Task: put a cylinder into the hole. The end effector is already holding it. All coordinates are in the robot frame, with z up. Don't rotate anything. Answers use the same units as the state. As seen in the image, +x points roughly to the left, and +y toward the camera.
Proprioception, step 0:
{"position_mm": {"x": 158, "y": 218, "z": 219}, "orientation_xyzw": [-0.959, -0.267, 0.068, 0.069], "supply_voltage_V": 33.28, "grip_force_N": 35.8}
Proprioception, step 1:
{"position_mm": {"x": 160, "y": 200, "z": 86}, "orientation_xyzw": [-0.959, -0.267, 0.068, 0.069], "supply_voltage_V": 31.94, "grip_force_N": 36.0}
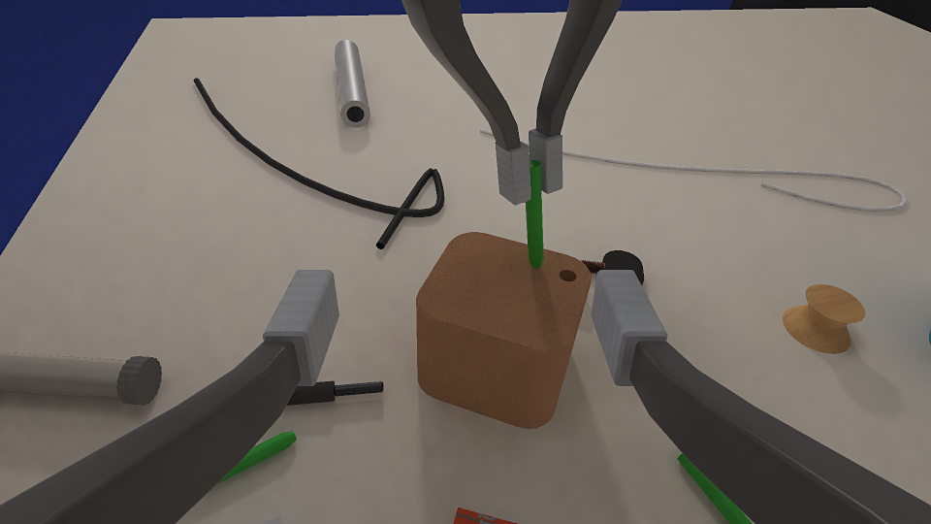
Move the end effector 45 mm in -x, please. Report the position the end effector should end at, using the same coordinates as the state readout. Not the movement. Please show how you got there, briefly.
Now at {"x": 160, "y": 200, "z": 86}
Move by {"x": -45, "y": 0, "z": 0}
x: 160 - 45 = 115
y: 200 + 0 = 200
z: 86 + 0 = 86
=> {"x": 115, "y": 200, "z": 86}
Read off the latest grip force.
36.0 N
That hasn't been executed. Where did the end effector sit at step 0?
{"x": 158, "y": 218, "z": 219}
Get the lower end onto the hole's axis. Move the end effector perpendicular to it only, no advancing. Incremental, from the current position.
{"x": -11, "y": 3, "z": 0}
